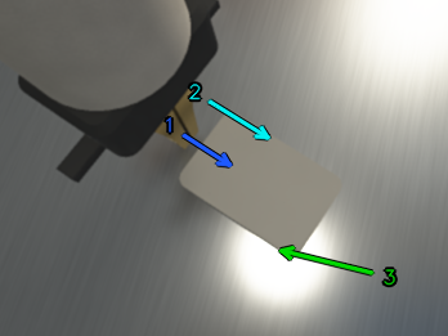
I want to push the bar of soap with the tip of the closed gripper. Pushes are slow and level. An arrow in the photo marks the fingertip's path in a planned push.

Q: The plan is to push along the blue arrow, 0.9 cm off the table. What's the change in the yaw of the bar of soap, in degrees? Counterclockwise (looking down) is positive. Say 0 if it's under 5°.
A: 0
